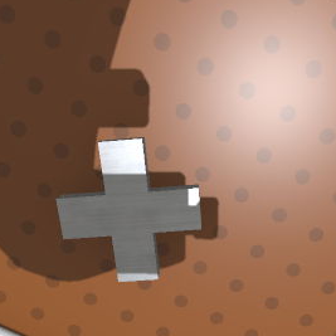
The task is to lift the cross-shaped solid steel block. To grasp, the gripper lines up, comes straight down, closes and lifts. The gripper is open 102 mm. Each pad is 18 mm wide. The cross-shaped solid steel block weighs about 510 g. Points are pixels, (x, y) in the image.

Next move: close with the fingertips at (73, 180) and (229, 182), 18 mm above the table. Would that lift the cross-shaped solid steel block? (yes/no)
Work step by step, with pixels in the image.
Way in: clear.
Between the pads: nothing. They close 4 mm short of it.
Answer: no
